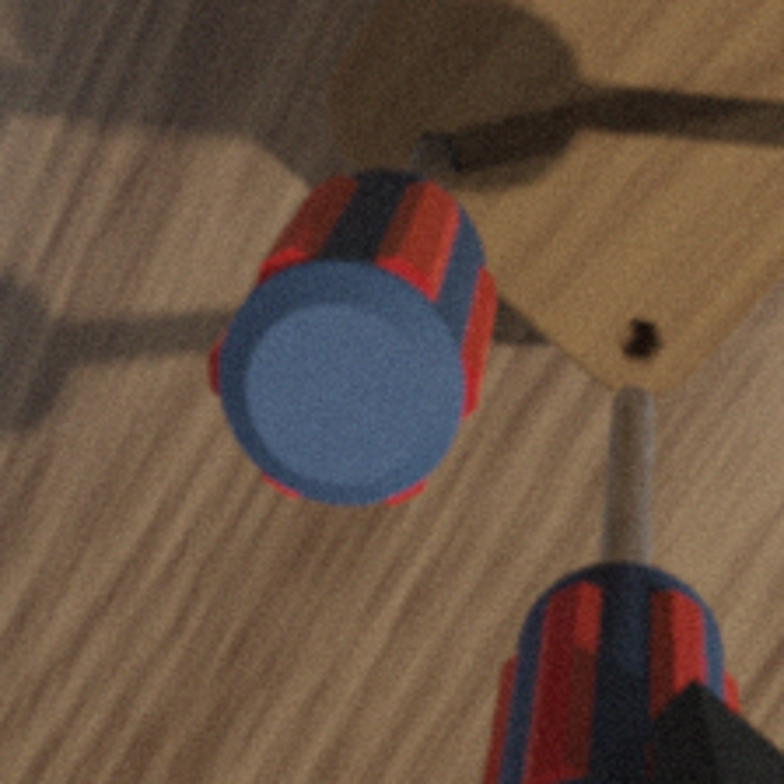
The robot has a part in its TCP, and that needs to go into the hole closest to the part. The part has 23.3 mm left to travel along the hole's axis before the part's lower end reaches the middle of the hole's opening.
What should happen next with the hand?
Tilt the part's back end 2° right and 2° up in the image, pivoting on its tip. Move the part 1.4 mm right and 3.1 mm up in the image. Then push it straight in.
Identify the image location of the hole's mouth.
(638, 341)
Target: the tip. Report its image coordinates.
(633, 403)
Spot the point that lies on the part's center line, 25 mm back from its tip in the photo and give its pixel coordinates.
(630, 463)
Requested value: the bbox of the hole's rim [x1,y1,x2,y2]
[617, 320, 659, 361]
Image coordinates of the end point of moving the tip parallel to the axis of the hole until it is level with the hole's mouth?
(629, 361)
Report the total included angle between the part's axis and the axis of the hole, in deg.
3
